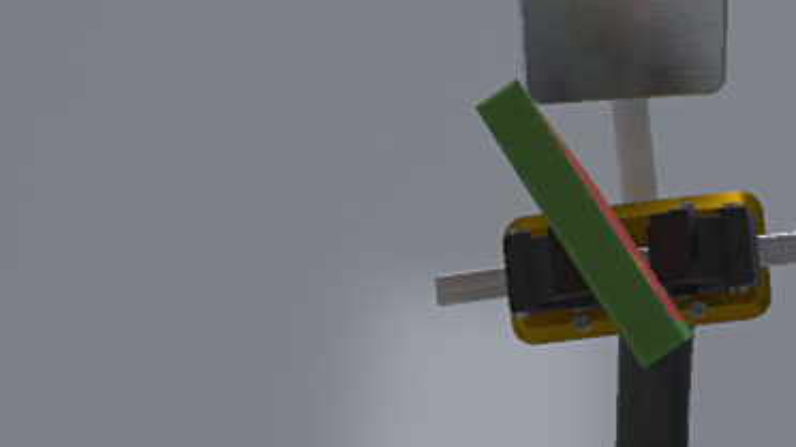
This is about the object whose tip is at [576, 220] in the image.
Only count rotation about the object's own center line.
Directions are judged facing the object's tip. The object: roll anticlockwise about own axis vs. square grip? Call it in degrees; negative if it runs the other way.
27
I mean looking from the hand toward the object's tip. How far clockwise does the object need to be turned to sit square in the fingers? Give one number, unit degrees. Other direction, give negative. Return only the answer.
-27
